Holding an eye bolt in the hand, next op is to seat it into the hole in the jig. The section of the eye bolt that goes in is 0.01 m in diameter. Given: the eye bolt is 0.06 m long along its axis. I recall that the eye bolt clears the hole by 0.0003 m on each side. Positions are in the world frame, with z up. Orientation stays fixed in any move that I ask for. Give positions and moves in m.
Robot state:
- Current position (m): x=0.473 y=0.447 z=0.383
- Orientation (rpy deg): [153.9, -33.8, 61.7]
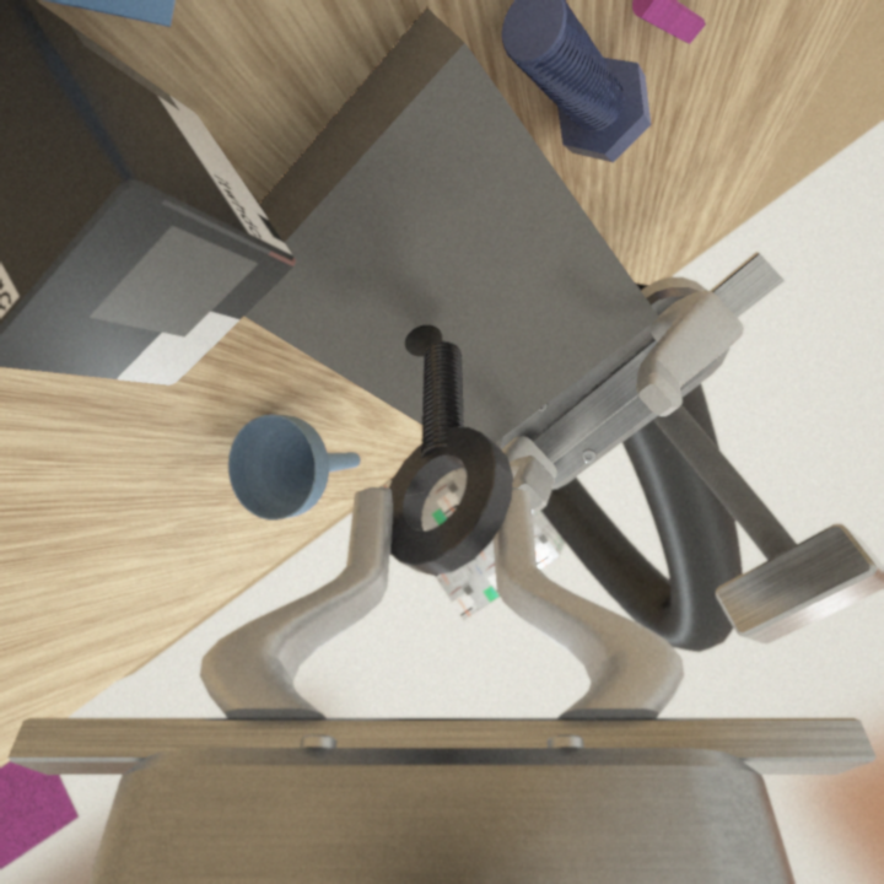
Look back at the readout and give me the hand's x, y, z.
x=0.473 y=0.447 z=0.383

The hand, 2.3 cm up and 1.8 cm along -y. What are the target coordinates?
x=0.473 y=0.429 z=0.406

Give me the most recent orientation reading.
[153.9, -33.8, 61.7]
